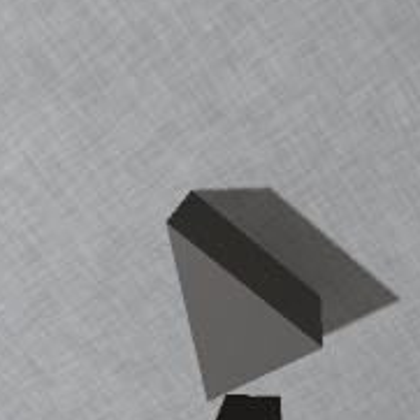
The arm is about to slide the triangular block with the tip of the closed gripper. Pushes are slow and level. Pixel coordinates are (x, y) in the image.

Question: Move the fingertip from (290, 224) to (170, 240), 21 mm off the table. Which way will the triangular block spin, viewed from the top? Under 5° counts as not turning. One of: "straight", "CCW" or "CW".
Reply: CCW
